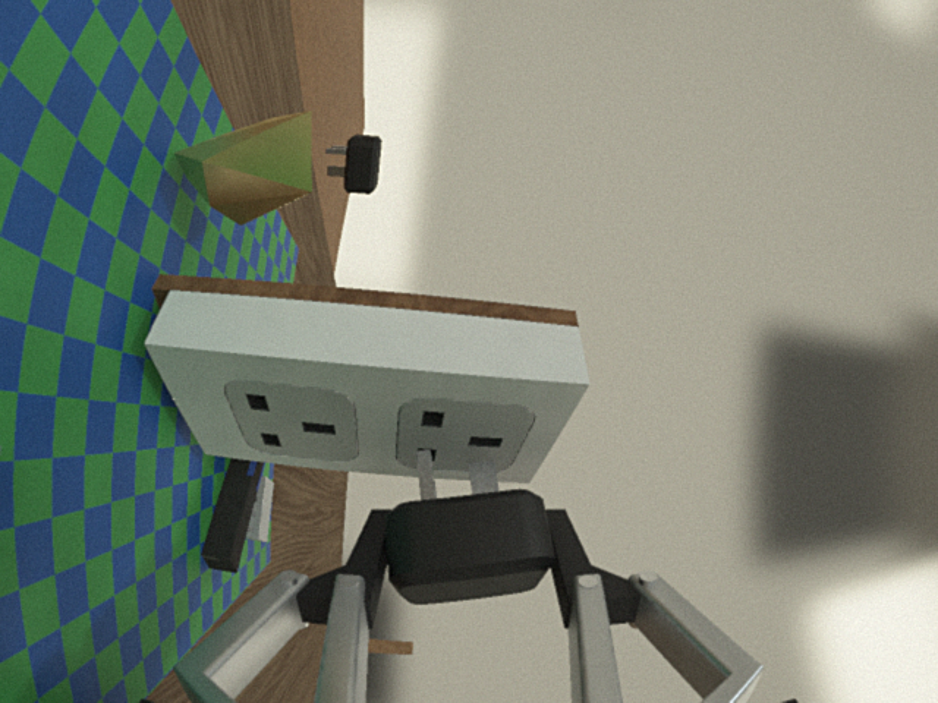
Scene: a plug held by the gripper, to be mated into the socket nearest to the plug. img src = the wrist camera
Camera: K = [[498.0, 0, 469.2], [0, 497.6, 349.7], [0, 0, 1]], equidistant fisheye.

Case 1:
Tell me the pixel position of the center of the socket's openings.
(460, 440)

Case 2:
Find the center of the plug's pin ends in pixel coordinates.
(457, 466)

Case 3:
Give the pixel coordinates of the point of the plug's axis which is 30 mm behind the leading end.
(469, 558)

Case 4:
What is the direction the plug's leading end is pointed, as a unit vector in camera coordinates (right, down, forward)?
[-0.13, -0.79, 0.60]

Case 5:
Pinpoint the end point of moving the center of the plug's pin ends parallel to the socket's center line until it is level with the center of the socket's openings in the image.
(457, 454)

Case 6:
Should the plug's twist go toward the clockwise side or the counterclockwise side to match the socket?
clockwise

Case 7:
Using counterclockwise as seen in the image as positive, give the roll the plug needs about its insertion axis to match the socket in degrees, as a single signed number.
-9

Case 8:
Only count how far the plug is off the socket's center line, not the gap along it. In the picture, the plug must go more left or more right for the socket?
More right

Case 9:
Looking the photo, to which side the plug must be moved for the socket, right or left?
Right

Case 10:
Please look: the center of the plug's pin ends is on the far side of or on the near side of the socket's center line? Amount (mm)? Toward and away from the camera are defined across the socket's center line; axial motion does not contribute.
Far side, 9 mm

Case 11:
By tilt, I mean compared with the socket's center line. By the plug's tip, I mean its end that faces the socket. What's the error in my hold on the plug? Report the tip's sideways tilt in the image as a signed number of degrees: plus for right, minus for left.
-7°

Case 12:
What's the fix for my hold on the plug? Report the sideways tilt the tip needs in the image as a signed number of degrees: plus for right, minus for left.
7°

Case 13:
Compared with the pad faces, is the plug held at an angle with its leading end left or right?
Left

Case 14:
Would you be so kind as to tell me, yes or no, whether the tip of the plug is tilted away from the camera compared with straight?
No

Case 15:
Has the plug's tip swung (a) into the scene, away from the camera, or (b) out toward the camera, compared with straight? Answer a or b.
b
